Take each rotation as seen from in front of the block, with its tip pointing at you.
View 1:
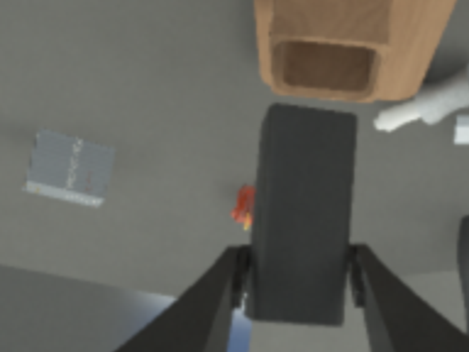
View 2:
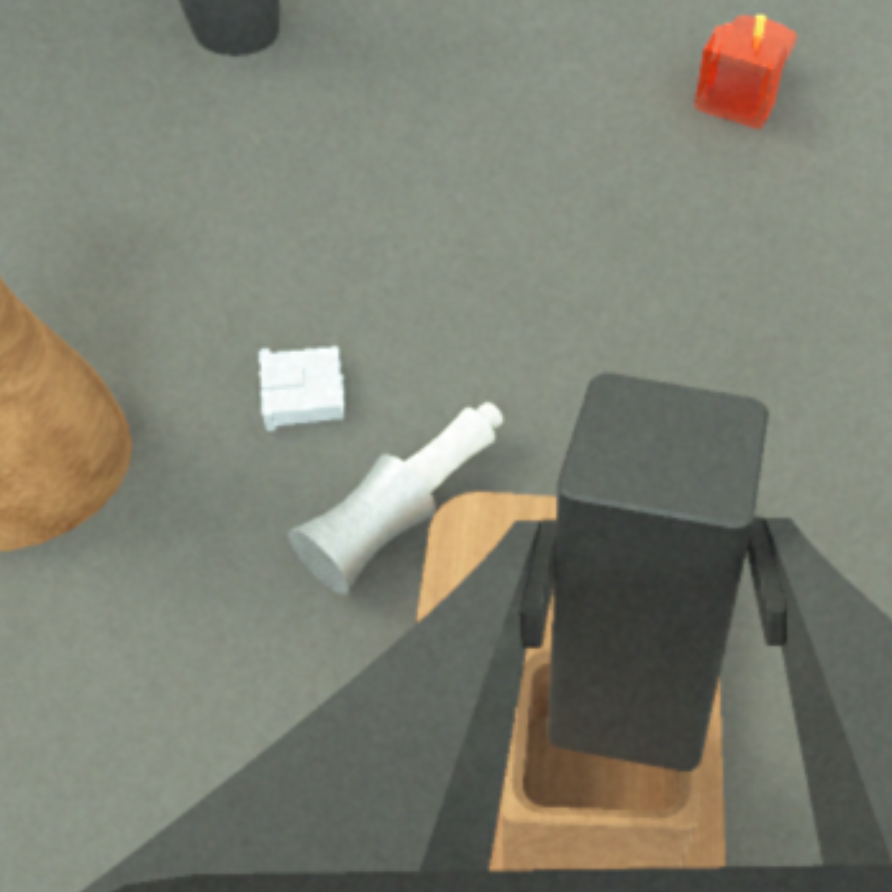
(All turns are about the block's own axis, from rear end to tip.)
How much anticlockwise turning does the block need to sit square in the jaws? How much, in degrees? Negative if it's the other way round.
-10
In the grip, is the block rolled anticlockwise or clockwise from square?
anticlockwise
